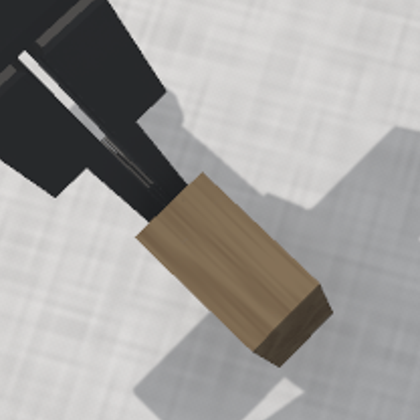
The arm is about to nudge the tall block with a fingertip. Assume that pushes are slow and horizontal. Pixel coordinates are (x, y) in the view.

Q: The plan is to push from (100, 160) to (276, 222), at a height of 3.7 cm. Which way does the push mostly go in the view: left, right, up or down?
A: right

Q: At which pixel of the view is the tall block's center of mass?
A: (244, 279)

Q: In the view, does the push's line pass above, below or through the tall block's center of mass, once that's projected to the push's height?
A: Above it

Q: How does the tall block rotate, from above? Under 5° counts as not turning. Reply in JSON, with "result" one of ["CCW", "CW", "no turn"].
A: {"result": "CW"}
